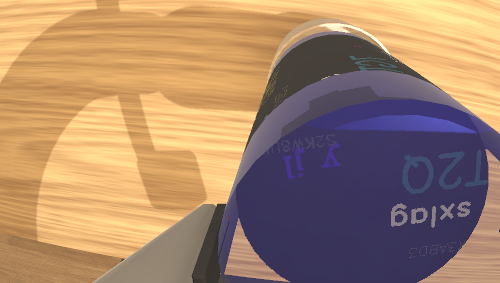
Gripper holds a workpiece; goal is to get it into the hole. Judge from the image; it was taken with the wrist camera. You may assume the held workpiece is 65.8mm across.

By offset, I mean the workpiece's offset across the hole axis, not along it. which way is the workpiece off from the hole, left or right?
left
